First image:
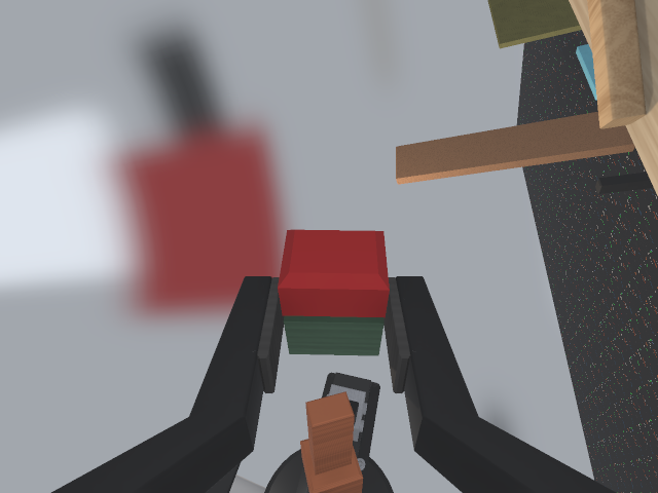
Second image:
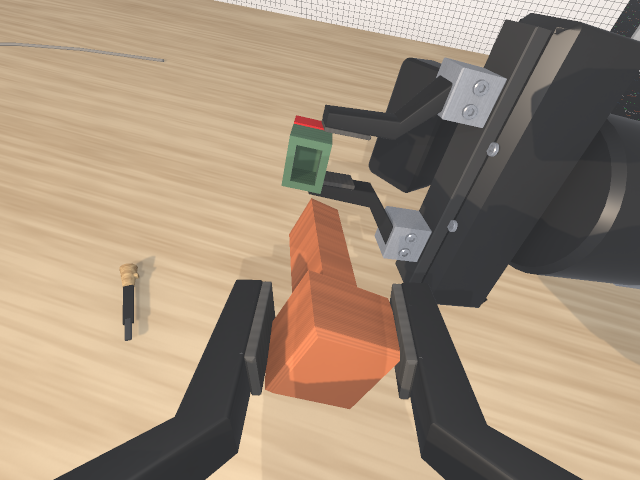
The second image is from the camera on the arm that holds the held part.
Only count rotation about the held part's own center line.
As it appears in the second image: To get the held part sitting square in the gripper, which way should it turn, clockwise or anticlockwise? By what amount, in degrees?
30° anticlockwise
